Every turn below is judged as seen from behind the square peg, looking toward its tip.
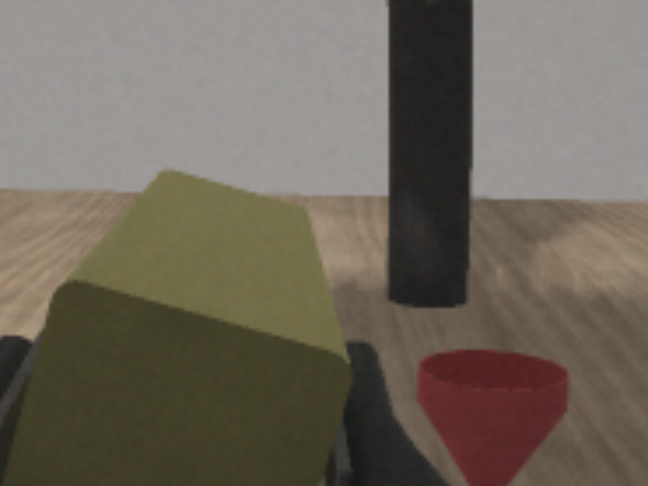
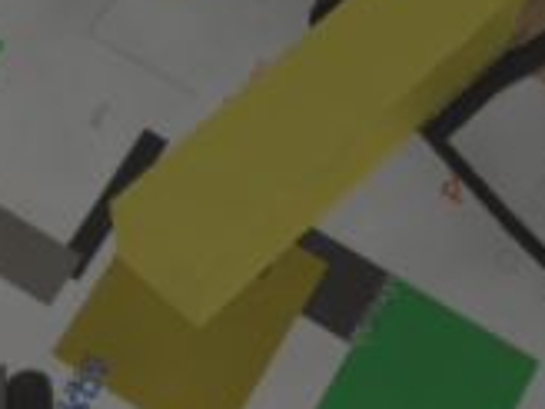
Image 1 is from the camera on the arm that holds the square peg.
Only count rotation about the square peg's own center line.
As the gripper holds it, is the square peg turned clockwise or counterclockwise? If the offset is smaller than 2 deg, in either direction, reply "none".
Clockwise
